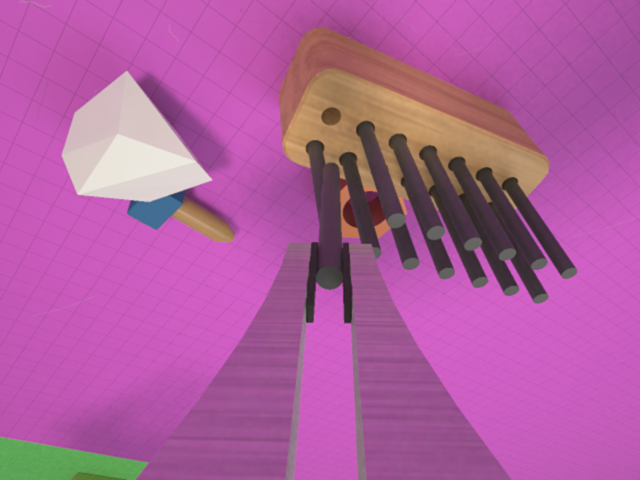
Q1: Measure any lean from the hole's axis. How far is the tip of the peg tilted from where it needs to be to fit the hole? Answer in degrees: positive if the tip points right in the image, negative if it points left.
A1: +3.6°
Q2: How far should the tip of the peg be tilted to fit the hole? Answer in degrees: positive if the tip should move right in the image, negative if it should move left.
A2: -3.6°
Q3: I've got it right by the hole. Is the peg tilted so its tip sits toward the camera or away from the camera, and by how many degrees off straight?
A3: Tip away from the camera, 17.9°
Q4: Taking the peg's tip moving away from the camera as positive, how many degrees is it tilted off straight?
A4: 17.9°
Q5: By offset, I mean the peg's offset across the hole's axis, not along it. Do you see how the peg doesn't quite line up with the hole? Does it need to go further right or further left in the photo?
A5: It needs to go further right.
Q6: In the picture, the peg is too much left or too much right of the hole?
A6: Too much left
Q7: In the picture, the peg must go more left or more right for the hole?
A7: More right
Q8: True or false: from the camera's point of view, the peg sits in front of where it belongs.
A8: False
